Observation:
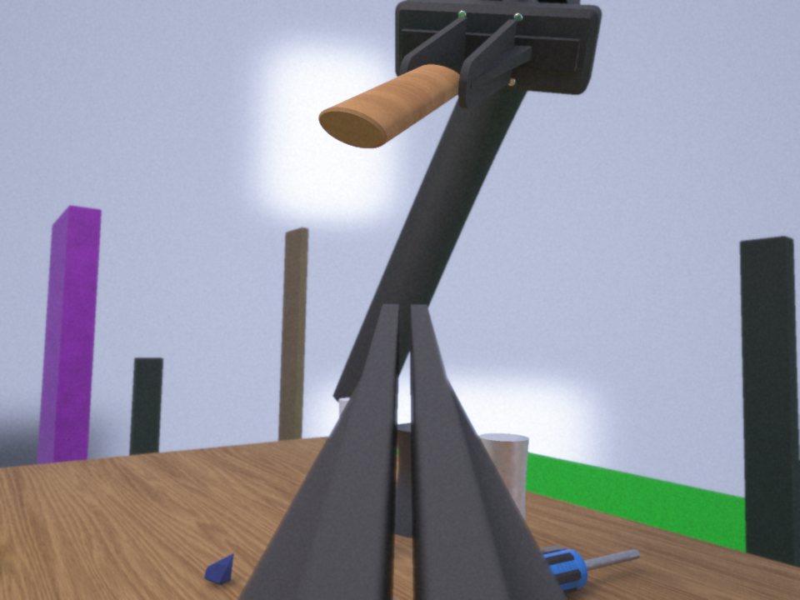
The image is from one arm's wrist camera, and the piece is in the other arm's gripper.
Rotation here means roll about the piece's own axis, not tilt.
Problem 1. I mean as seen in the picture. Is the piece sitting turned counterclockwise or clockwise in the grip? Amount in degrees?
10.6° clockwise
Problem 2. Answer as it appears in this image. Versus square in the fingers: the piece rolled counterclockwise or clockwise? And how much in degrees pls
10.6° clockwise
